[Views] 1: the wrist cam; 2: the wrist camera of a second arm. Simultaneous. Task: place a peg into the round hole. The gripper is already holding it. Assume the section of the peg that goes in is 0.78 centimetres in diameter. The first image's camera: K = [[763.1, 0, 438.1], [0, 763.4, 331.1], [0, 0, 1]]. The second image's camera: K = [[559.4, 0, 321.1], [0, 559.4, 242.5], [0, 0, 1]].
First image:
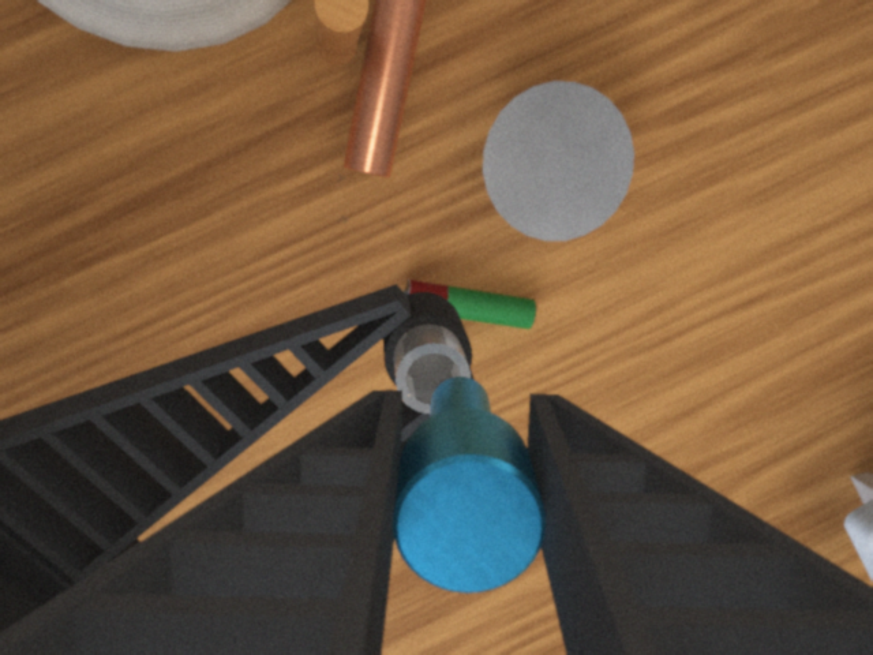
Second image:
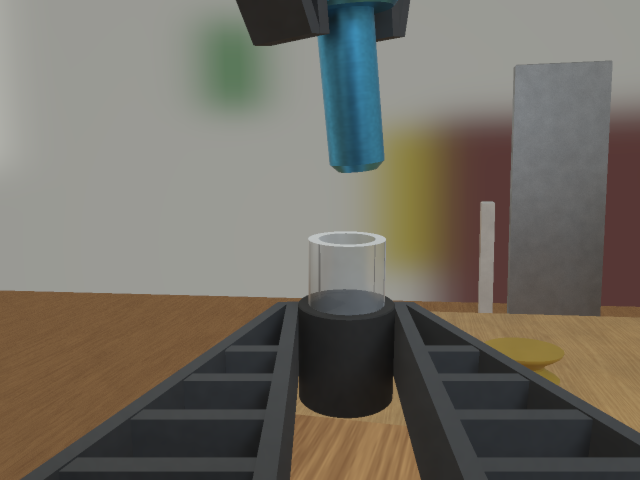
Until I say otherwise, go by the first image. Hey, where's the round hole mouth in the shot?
(433, 379)
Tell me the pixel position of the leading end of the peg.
(459, 401)
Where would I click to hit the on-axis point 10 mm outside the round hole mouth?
(439, 406)
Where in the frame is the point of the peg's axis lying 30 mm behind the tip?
(467, 506)
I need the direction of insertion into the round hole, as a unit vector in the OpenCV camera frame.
[-0.09, -0.30, 0.95]
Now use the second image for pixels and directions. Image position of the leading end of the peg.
(357, 169)
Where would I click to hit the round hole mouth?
(347, 238)
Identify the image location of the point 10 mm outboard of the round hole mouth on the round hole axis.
(347, 167)
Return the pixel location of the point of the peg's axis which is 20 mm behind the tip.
(345, 20)
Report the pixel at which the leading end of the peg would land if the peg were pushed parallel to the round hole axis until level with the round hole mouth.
(356, 235)
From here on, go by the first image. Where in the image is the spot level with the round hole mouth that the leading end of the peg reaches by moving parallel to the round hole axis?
(452, 376)
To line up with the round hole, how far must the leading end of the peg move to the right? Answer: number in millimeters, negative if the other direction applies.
-2.8
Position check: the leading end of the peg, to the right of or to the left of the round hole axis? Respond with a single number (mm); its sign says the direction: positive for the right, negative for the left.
2.8
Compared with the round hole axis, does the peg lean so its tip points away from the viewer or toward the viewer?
Away
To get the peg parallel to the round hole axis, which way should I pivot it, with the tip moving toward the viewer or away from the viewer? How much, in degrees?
Toward, 4°
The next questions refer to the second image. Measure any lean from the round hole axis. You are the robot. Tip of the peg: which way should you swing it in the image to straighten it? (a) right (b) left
b
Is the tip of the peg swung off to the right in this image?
Yes.
